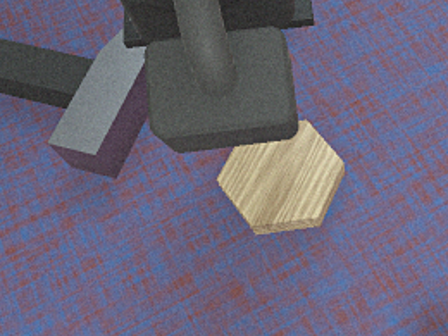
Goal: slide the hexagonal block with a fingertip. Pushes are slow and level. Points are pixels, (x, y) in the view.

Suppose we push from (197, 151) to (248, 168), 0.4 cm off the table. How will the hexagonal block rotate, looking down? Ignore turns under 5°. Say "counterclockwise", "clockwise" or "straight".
straight
